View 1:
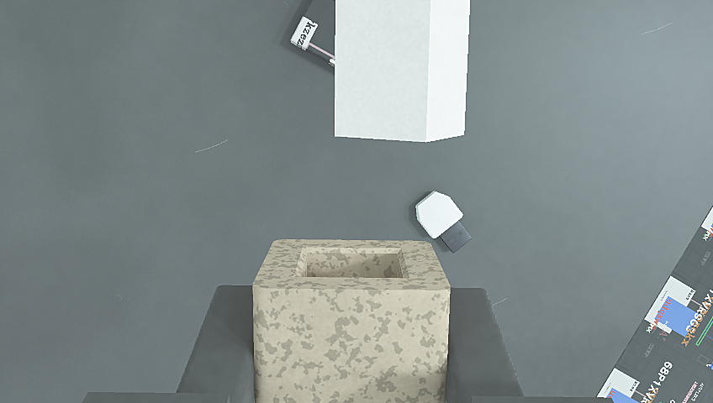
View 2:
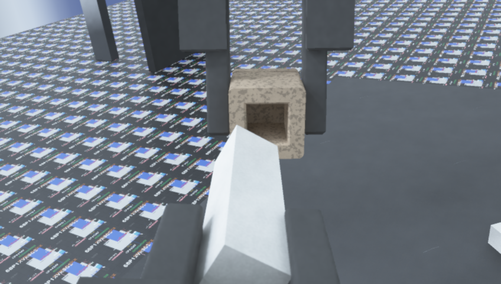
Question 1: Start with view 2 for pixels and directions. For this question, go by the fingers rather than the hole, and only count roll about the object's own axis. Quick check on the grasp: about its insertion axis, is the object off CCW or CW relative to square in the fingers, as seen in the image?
CW
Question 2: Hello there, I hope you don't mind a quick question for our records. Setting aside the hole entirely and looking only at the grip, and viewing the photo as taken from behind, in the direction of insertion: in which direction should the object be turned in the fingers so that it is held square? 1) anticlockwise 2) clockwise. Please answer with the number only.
1
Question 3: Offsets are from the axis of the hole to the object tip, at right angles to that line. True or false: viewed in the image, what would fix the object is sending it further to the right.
True
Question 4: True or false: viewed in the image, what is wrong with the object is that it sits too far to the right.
False
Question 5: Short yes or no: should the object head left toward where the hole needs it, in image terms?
No
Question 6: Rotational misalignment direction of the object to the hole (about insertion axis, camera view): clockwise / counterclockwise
clockwise
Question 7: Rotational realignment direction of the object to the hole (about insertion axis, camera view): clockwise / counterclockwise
counterclockwise
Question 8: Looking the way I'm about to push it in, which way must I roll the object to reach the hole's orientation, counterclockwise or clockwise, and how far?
Counterclockwise, 30°.
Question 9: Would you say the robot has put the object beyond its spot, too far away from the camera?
Yes
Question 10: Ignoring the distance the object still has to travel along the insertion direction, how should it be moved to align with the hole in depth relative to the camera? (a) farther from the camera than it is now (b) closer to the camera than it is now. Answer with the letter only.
b
